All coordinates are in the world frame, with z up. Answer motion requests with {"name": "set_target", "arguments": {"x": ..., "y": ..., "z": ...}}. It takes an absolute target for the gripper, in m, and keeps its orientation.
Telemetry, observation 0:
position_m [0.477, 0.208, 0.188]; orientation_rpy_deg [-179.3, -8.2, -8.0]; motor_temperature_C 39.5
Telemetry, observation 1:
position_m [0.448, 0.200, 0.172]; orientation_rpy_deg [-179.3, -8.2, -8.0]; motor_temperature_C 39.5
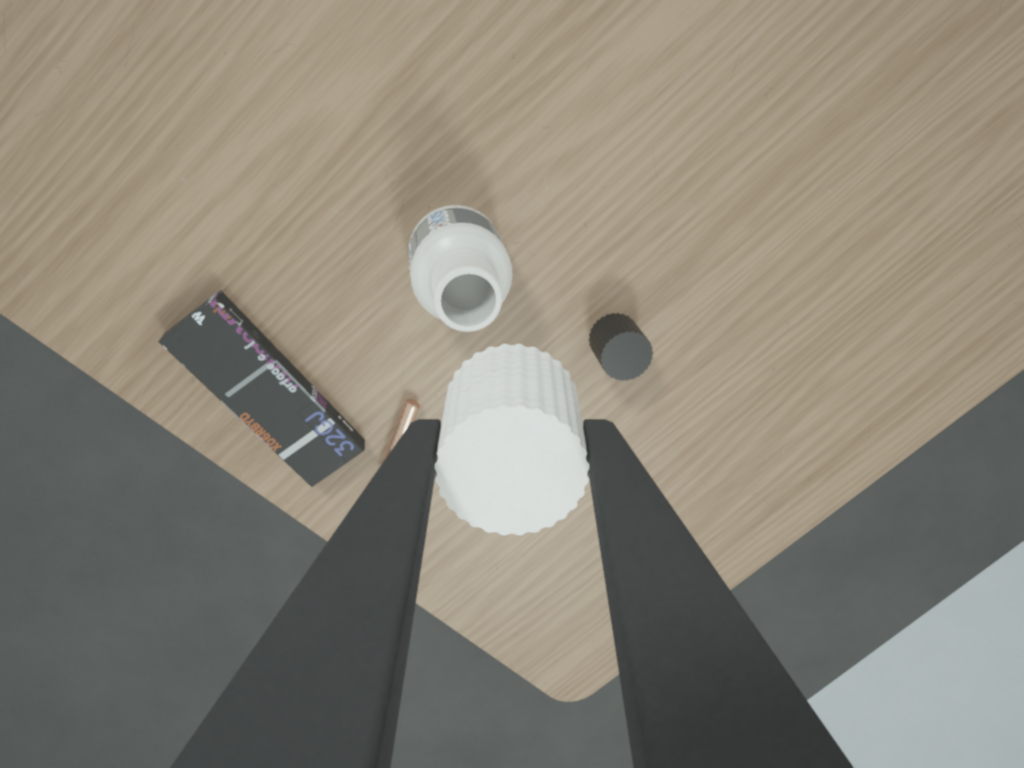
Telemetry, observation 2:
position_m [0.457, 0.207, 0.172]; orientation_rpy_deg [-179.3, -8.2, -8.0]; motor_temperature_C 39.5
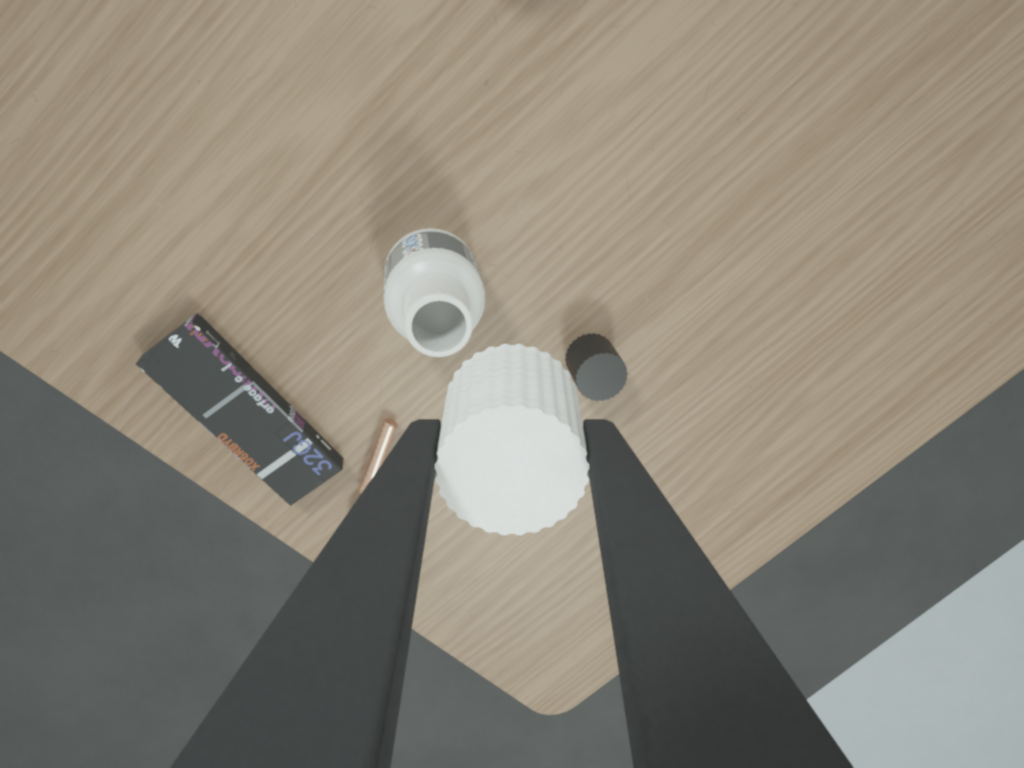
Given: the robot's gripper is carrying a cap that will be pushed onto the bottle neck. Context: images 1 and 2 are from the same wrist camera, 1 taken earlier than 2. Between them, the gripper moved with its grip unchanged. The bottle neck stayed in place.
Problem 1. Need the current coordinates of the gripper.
[0.457, 0.207, 0.172]
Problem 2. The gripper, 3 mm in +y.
{"name": "set_target", "arguments": {"x": 0.457, "y": 0.210, "z": 0.172}}
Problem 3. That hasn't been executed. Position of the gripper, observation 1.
[0.448, 0.200, 0.172]
